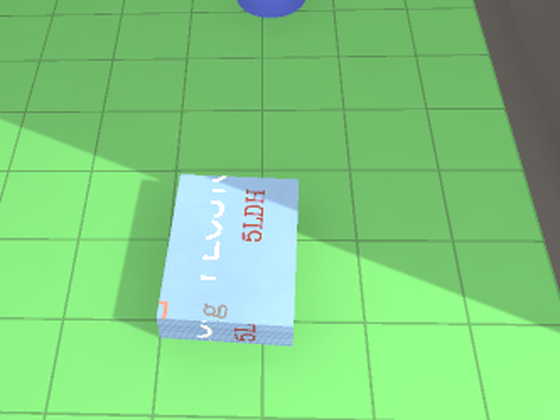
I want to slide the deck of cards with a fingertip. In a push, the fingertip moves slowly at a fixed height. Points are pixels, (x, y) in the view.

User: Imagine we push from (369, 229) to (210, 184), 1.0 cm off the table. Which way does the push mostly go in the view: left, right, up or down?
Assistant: left

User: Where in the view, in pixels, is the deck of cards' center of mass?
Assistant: (232, 254)

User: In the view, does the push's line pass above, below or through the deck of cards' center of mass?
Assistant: Above it

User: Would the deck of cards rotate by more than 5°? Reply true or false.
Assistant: true
